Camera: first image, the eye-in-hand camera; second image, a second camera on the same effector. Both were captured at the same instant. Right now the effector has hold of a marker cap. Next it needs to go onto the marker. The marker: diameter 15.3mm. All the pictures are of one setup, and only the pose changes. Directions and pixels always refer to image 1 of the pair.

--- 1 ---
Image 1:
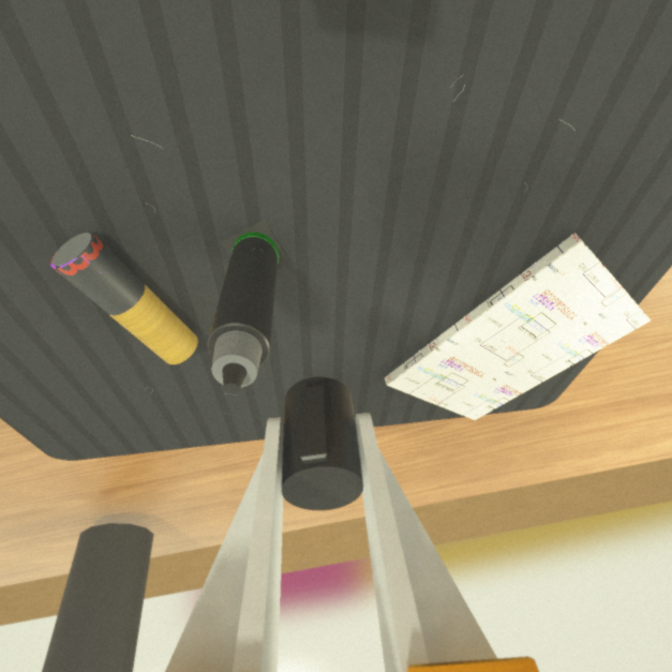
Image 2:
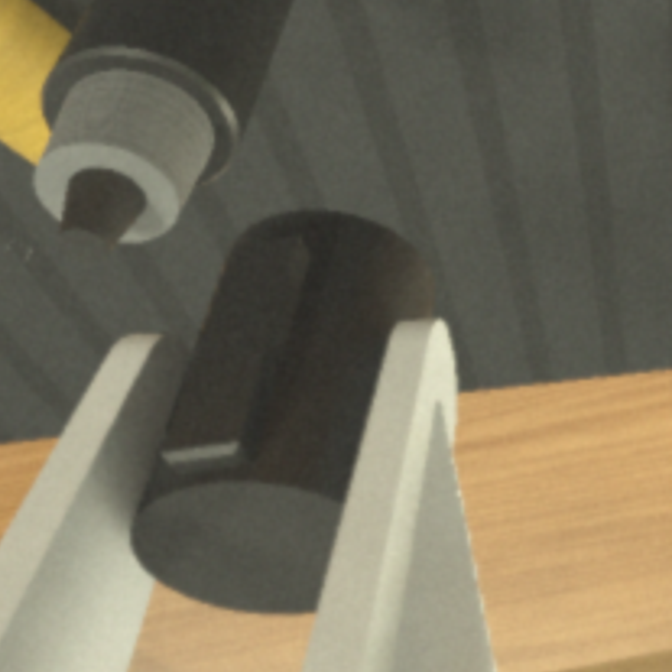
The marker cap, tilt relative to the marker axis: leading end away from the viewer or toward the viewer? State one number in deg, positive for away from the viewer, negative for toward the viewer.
0
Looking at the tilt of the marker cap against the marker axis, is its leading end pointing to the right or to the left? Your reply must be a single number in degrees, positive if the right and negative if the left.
0
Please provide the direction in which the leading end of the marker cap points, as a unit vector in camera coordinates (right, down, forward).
[-0.06, -0.68, 0.73]

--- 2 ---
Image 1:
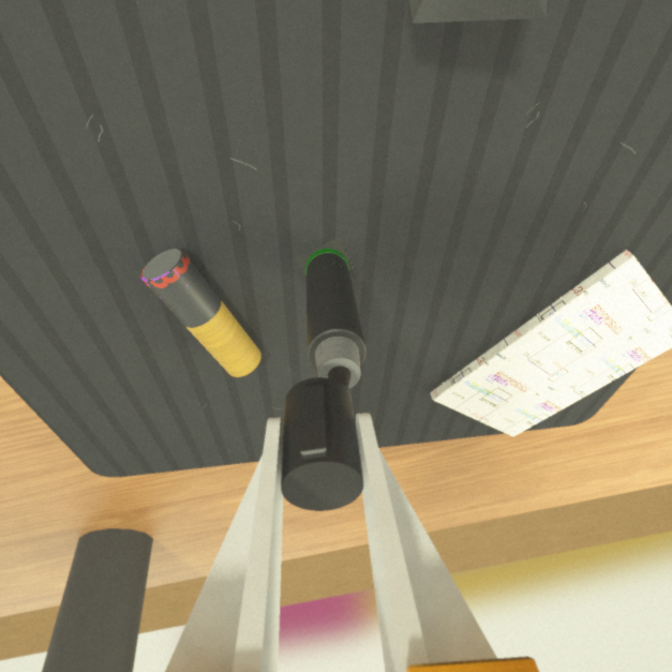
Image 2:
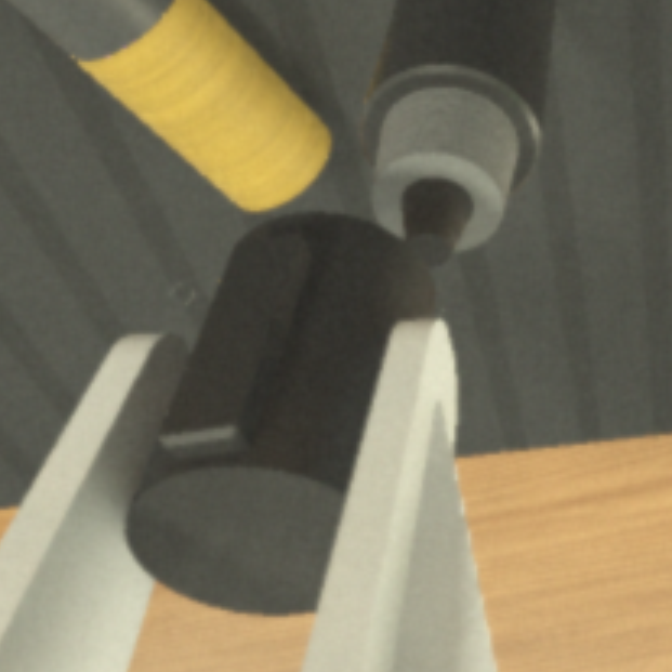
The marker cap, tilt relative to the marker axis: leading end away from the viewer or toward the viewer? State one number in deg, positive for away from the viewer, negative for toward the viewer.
0
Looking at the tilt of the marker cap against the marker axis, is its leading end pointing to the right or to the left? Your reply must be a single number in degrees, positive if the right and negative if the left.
0
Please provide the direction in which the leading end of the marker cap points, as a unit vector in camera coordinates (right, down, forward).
[-0.06, -0.63, 0.78]
